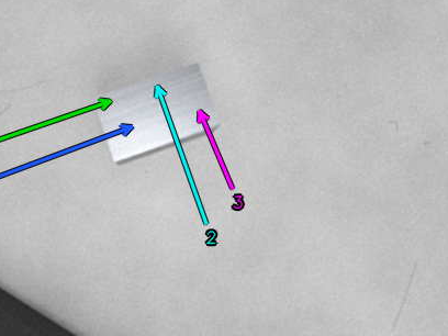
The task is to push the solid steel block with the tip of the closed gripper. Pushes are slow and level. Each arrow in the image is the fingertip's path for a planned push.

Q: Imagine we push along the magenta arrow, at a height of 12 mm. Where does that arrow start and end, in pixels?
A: From (232, 187) to (199, 111)

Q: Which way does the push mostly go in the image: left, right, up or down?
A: up

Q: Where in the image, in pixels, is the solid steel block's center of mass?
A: (156, 116)

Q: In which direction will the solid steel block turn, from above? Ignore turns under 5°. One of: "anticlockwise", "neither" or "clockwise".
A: anticlockwise
